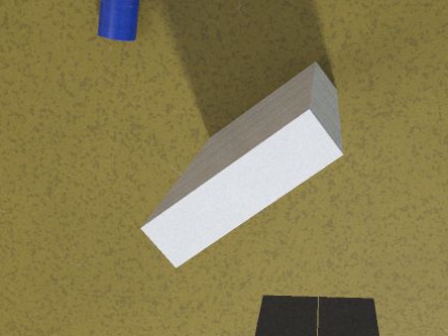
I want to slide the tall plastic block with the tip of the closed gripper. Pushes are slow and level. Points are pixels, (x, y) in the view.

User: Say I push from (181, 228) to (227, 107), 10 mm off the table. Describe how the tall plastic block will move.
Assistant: It slides, and turns clockwise by about 45° (seen from above).
